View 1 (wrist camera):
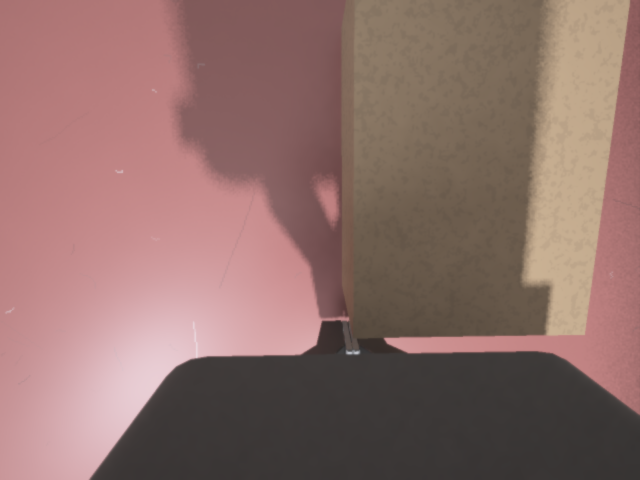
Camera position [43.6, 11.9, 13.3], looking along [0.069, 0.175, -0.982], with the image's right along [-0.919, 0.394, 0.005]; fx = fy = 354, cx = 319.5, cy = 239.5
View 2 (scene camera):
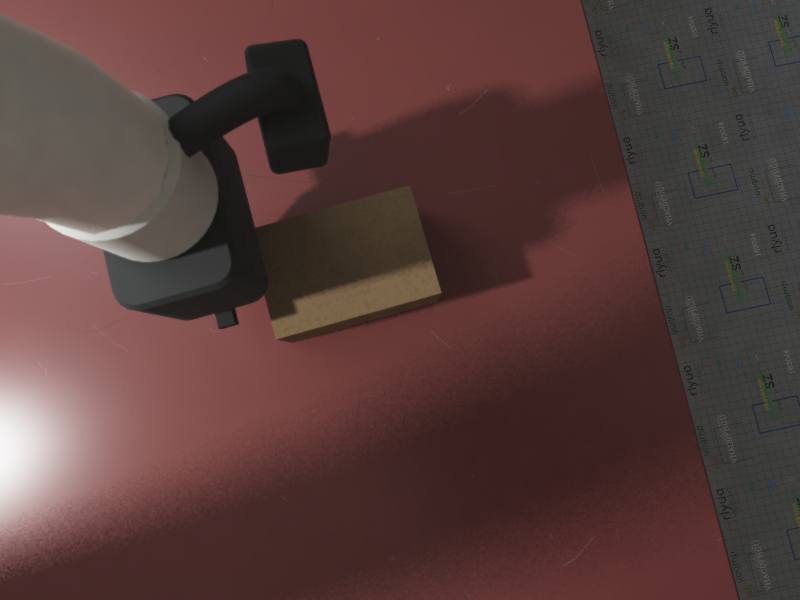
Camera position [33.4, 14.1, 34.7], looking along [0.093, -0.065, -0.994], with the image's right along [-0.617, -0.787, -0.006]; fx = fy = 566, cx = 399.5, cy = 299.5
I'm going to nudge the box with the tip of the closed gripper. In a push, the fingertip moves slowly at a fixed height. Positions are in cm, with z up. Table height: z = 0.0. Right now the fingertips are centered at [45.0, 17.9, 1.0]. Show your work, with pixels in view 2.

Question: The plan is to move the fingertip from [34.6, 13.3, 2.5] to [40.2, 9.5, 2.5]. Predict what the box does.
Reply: Center of mass: [347, 268]
Path: [402, 338] to [393, 223]
Looking along the push, its line passes 2.9 cm right of the center of mass.
Pushing on the right turns it counterclockwise.
Answer: It slides, and turns counterclockwise by about 50° (seen from above).
